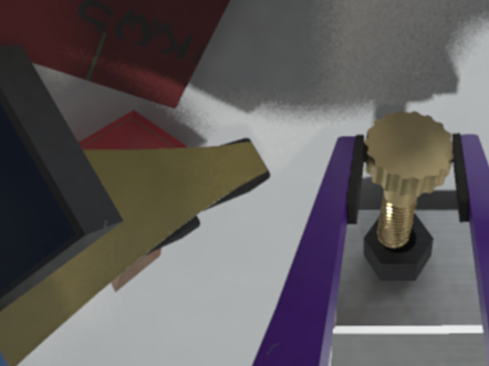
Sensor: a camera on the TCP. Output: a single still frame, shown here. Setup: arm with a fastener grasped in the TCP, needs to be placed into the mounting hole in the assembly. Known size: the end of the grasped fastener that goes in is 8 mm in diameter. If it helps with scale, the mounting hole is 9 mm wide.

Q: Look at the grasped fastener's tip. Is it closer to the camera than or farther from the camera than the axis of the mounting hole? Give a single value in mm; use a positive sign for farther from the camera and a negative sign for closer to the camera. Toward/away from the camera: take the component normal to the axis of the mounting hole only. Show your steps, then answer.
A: Leading end at (393,234), mounting hole at (398,238)
Gap along the axis ≈ 5.1 mm
Pushed straight in, it lands at (392,246)
Its miss has a component of 8.4 px closer to the camera
Scale that way ≈ 3.39 px/mm
Offset = 8.4 / 3.39 = 2.5 mm
Answer: -2.5
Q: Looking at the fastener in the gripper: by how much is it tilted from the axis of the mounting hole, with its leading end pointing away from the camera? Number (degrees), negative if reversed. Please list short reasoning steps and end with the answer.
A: Leading end at (393,234)
30 mm back along its center line: (407,156)
If it were straight, that would be at (397,156)
The difference has a component of 1.0 px farther from the camera
At about 3.58 px/mm, that's 1.0 / 3.58 = 0.3 mm
Its back end leans asin(0.3 / 30) = 1° that way, so its leading end points closer to the camera
Answer: -1
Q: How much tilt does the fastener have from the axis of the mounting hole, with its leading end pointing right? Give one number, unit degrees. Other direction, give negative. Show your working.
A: Leading end at (393,234)
30 mm back along its center line: (407,156)
If it were straight, that would be at (397,156)
The difference has a component of 10.8 px right
At about 4.65 px/mm, that's 10.8 / 4.65 = 2.3 mm
Its back end leans asin(2.3 / 30) = 4° that way, so its leading end points left
Answer: -4
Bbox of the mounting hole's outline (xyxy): [380, 223, 416, 253]
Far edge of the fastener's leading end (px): (393,221)
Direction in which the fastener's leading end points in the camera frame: [-0.14, 0.67, 0.73]
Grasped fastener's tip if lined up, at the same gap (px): (399,226)
